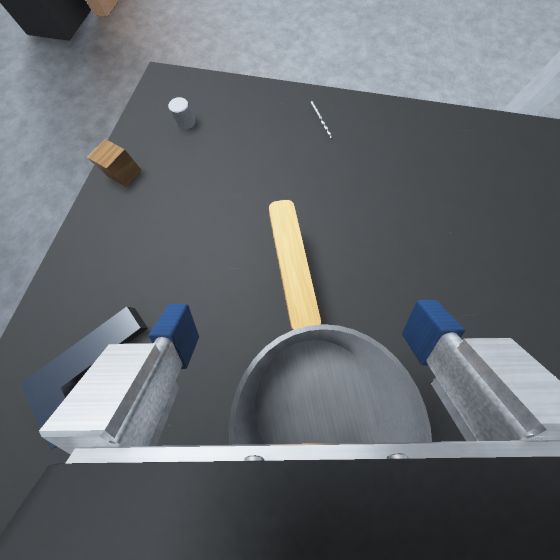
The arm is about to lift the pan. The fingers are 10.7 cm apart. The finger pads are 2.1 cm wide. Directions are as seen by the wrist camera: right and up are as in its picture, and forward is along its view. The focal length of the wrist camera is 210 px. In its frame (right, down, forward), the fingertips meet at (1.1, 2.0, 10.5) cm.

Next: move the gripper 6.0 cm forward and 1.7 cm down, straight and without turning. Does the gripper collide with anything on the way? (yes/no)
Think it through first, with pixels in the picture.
Path of the gripper's tip: (301, 319) to (294, 326)
Height above the table: 9.9 cm to 3.6 cm
After 4.2 cm, a finger hits the pan at (372, 339).
Answer: yes

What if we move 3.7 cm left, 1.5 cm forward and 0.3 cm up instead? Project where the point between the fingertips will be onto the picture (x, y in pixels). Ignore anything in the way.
(234, 310)

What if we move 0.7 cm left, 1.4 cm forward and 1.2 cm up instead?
(286, 294)
